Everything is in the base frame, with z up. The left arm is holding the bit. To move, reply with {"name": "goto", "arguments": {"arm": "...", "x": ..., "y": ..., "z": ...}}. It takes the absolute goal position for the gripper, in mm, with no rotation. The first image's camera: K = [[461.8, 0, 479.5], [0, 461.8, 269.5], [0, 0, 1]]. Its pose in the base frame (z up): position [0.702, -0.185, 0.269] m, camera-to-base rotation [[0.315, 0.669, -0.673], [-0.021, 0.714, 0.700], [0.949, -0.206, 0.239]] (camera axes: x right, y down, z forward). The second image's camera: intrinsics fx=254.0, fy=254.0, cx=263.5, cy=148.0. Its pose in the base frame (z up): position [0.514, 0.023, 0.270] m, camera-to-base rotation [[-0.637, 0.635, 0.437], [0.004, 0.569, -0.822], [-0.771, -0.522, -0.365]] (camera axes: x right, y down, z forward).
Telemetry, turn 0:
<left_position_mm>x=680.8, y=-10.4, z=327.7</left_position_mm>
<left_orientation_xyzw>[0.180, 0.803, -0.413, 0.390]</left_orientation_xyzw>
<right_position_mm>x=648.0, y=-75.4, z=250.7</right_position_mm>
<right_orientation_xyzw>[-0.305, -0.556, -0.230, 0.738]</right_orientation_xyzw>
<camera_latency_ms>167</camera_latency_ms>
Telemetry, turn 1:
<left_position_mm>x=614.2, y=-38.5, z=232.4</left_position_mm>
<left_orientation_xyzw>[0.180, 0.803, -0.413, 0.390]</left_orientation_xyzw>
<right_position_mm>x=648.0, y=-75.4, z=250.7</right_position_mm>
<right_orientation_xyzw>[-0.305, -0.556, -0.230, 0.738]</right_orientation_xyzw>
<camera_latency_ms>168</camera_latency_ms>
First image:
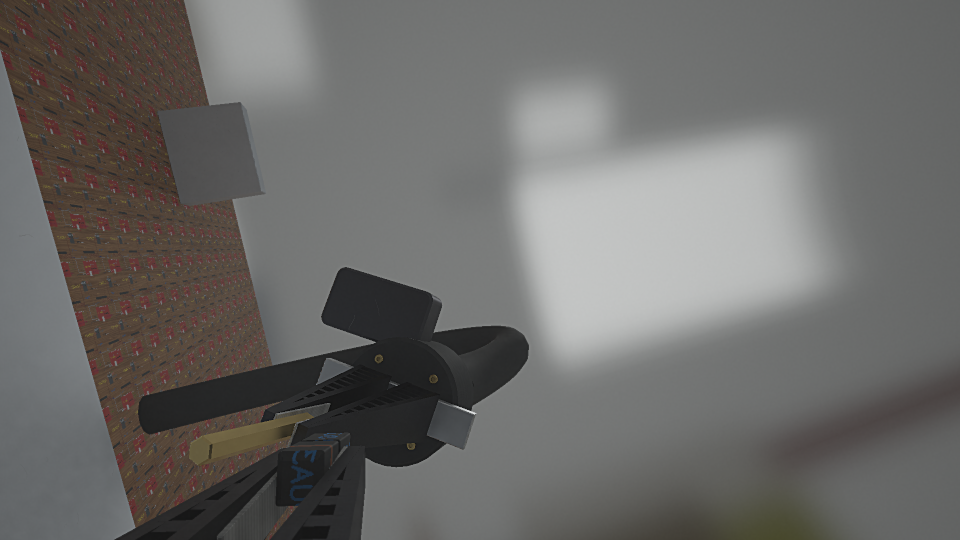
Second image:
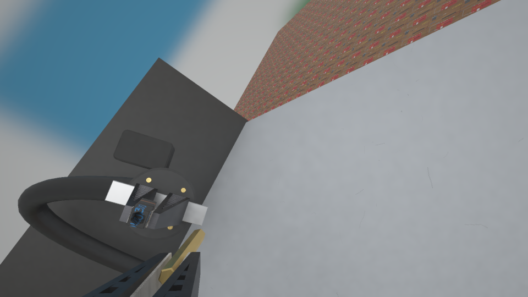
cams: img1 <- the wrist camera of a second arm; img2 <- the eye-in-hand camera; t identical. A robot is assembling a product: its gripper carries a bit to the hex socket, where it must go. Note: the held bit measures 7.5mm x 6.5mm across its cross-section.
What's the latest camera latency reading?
168 ms

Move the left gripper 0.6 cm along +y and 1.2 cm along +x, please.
{"name": "goto", "arguments": {"arm": "left", "x": 626.2, "y": -32.5, "z": 232.4}}
